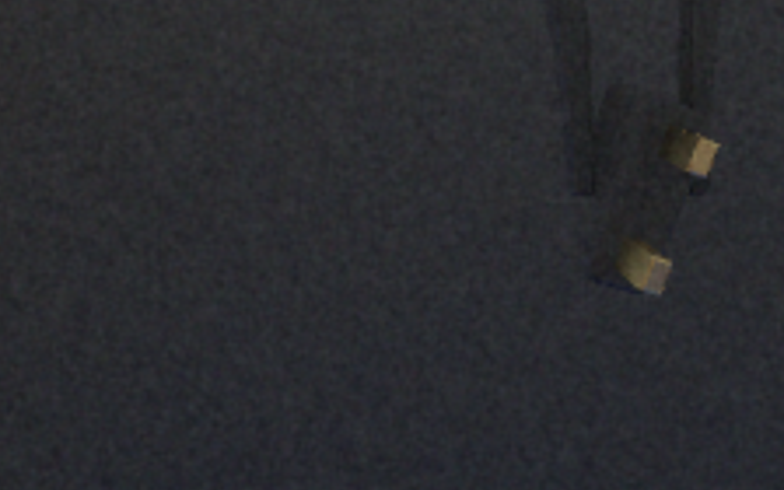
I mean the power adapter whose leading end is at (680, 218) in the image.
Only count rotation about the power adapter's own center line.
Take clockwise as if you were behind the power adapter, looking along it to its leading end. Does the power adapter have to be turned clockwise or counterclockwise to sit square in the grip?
clockwise
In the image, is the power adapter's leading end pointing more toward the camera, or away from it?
toward
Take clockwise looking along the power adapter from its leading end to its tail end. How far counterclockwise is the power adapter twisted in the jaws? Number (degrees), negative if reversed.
-19
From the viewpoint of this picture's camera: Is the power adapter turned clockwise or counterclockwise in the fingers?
clockwise
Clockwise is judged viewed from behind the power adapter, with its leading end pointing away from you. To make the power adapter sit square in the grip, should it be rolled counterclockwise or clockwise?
clockwise
